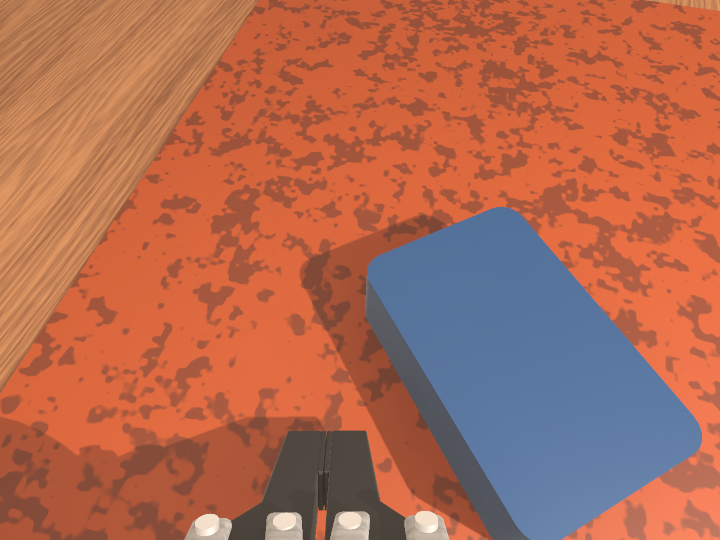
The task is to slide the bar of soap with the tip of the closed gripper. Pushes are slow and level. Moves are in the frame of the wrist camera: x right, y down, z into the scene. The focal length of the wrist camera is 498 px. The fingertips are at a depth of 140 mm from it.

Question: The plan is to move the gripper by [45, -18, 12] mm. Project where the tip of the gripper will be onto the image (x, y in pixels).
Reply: [477, 376]

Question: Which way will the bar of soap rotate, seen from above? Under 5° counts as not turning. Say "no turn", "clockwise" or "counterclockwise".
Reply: no turn

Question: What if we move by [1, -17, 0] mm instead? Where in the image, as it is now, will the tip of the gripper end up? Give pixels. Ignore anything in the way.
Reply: [329, 389]

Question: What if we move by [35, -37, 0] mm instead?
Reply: [450, 315]
